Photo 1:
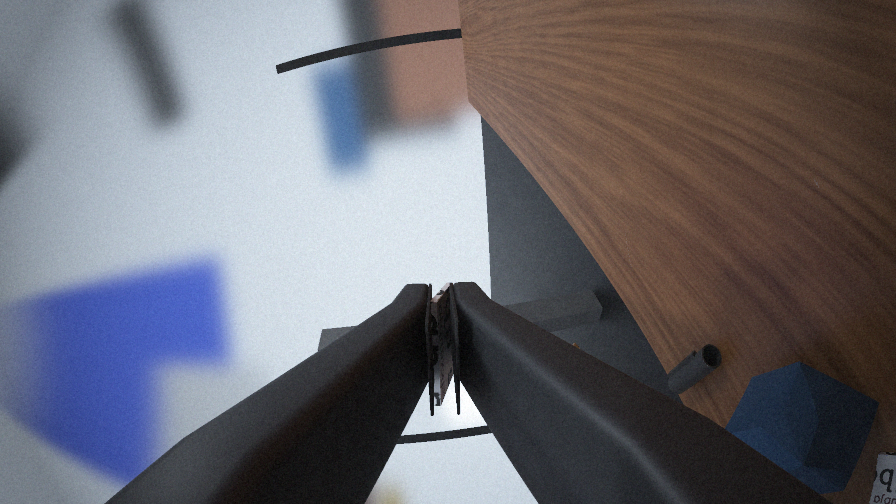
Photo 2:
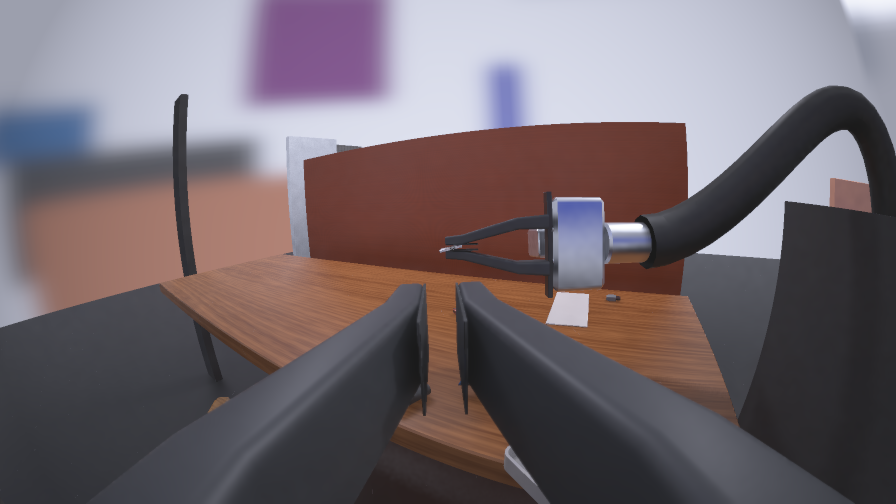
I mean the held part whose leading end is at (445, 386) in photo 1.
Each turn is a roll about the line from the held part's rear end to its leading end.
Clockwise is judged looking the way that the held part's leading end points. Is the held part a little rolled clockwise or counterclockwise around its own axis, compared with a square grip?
Clockwise

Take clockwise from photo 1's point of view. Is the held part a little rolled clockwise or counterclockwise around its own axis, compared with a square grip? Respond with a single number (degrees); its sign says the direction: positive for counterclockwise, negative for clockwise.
-13

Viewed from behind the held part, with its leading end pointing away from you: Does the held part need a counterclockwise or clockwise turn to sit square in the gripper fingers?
Counterclockwise
